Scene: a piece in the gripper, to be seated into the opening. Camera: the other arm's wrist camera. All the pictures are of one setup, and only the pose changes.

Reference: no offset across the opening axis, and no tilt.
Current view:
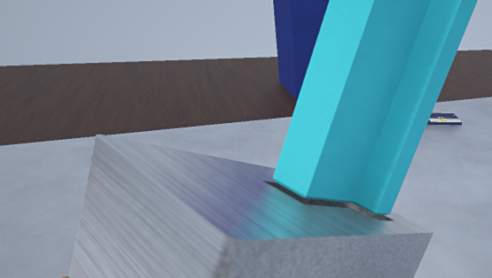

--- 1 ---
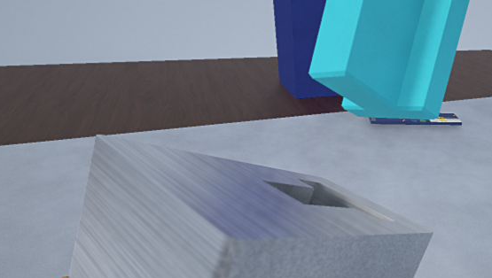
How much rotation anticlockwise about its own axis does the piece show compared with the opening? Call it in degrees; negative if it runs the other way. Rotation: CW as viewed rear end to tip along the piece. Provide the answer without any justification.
-8
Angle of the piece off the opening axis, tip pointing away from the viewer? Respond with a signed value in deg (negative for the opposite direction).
-10
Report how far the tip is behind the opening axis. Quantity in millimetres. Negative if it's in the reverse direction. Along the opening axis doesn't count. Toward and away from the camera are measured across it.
-1.4
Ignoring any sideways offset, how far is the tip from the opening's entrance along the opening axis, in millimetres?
38.5 mm

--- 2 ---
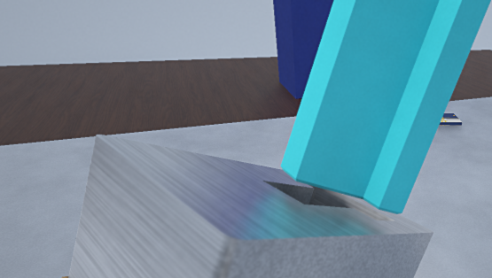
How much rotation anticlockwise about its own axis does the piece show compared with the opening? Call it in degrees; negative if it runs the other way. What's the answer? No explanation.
-24
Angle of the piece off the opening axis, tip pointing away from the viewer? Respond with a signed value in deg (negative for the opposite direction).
0
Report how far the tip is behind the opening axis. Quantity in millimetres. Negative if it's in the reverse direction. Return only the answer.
0.1
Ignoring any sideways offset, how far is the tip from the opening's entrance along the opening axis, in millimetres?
4.6 mm

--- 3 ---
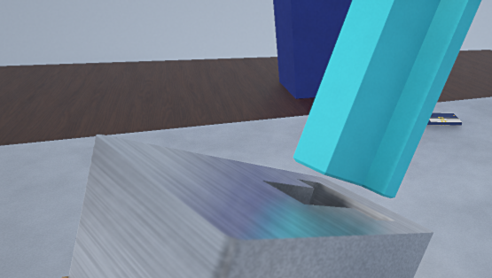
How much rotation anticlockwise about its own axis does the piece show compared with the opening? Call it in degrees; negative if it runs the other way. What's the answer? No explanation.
2
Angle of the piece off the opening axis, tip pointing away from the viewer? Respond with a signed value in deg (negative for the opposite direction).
-3
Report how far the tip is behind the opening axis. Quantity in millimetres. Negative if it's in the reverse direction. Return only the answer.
14.0
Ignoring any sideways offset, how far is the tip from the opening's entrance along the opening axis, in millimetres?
7.5 mm

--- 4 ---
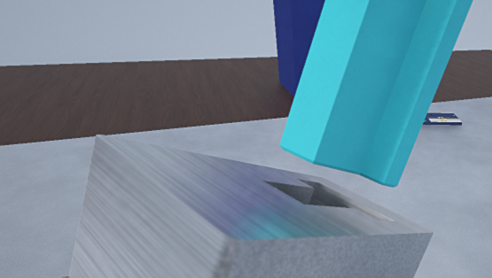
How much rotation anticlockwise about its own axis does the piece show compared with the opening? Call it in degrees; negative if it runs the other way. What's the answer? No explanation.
0
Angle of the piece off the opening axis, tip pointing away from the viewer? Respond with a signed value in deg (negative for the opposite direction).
0
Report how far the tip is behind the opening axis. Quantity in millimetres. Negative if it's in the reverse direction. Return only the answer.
1.0
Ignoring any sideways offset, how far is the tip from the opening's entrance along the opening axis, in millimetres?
12.3 mm
